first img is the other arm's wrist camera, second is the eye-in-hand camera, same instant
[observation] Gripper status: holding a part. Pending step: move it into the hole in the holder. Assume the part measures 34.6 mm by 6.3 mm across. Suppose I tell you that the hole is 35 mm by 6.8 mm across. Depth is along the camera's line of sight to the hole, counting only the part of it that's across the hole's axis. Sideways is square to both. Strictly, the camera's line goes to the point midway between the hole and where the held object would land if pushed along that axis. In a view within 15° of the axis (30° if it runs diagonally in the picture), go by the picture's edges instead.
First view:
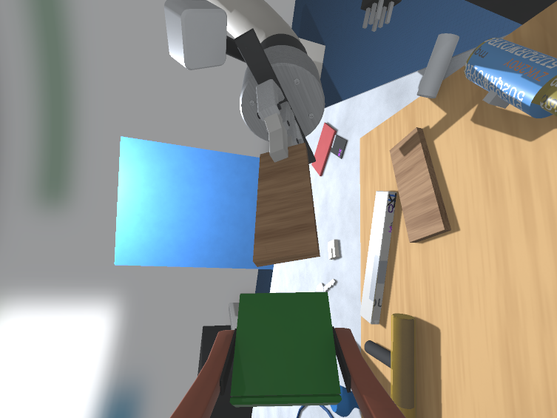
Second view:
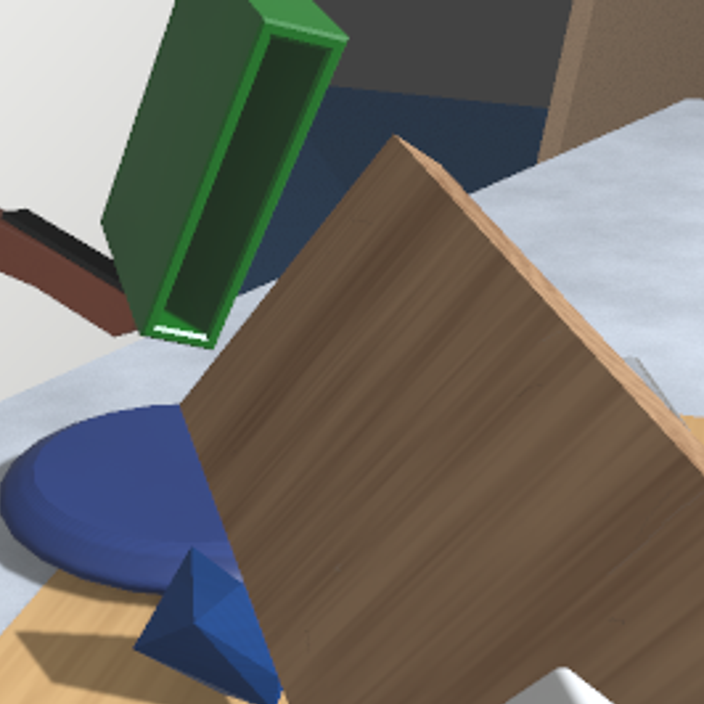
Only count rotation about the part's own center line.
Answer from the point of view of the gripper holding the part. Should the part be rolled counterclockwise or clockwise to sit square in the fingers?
Clockwise
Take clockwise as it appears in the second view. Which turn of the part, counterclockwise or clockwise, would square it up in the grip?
Clockwise
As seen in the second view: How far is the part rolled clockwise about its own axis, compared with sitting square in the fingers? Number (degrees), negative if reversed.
-8
